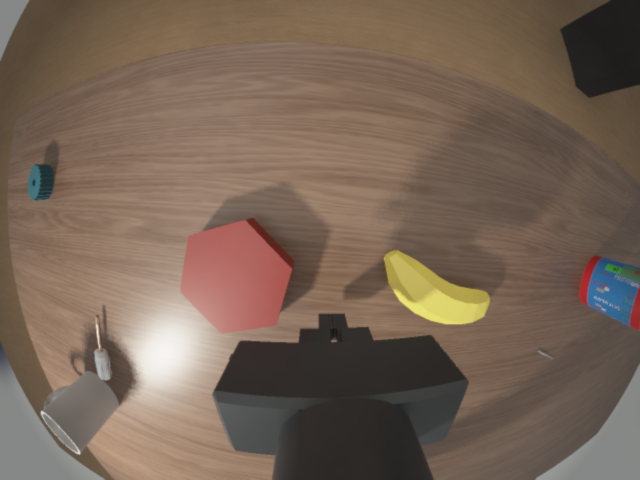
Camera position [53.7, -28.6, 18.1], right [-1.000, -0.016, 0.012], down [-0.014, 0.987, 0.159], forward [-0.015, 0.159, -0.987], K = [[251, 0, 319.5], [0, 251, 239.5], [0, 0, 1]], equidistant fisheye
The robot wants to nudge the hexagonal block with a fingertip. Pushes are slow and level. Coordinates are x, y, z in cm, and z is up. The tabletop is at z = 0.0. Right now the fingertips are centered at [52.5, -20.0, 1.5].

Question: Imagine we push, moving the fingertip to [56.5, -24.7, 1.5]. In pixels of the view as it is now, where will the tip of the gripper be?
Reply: [274, 256]

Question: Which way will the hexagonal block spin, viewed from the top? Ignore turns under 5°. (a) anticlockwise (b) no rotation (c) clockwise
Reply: a

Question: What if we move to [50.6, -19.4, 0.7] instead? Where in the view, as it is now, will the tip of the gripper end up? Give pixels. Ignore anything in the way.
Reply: [354, 321]

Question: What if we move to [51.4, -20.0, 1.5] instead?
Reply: [346, 319]

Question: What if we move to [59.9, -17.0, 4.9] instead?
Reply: [224, 373]

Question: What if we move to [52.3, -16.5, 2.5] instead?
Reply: [333, 365]

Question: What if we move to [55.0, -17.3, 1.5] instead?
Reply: [297, 349]
